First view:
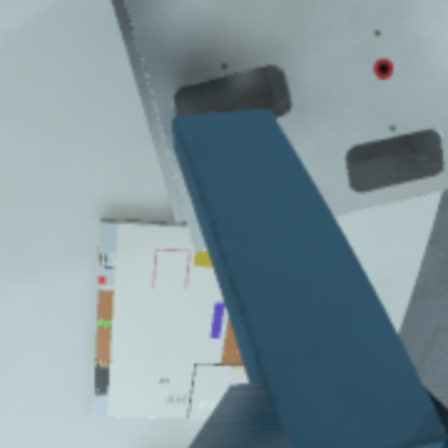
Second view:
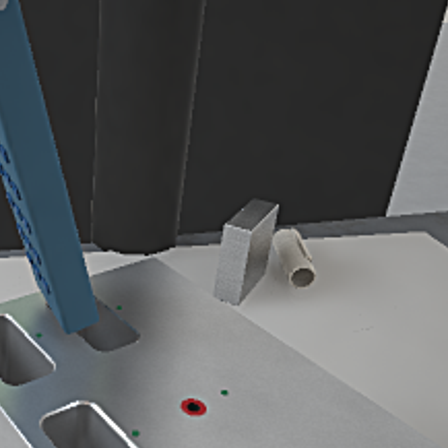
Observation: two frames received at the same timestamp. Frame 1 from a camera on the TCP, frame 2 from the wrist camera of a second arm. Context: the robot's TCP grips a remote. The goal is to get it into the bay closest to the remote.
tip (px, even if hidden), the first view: (221, 127)
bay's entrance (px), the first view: (233, 102)
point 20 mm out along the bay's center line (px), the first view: (244, 114)
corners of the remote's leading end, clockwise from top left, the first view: (174, 117), (267, 110), (265, 138), (175, 145)
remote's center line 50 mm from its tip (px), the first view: (266, 224)
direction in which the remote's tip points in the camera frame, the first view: [-0.11, -0.71, 0.69]
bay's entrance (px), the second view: (91, 318)
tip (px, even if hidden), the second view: (67, 302)
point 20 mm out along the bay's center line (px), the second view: (93, 267)
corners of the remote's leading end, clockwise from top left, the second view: (39, 284), (65, 273), (97, 322), (69, 334)
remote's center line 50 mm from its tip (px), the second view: (31, 179)
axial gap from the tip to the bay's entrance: 5.0 mm
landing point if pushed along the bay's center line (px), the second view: (66, 314)
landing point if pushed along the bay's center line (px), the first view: (219, 124)
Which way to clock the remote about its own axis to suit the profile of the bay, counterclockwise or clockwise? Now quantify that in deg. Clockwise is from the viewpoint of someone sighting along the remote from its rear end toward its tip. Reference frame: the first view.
counterclockwise, 12°
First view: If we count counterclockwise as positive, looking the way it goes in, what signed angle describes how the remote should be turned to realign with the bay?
12°
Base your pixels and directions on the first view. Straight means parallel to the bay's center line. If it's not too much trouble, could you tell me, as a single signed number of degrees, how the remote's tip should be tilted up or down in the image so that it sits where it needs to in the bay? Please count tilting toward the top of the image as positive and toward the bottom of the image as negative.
-16°
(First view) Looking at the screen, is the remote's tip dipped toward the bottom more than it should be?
No
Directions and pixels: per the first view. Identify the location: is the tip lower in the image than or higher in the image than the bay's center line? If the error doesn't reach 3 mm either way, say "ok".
lower
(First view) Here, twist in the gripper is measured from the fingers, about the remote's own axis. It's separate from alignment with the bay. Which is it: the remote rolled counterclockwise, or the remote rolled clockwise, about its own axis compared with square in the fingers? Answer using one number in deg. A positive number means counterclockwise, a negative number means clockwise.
+3
